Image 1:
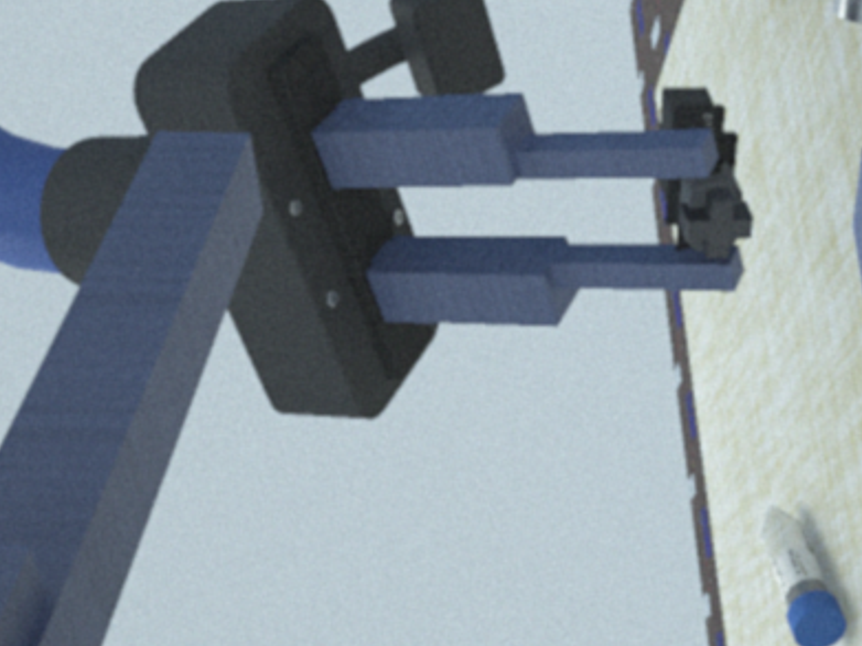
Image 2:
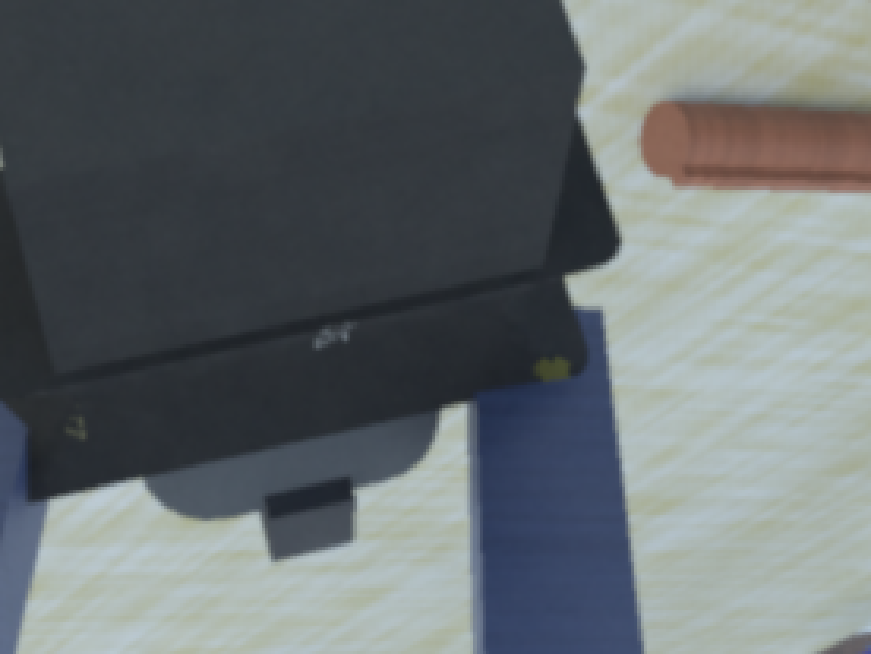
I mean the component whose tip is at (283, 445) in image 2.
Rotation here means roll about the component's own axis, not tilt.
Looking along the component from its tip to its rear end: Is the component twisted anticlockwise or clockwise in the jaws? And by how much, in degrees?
clockwise, 16 degrees
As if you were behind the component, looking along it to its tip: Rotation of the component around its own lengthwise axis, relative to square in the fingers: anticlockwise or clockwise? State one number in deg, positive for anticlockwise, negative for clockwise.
16
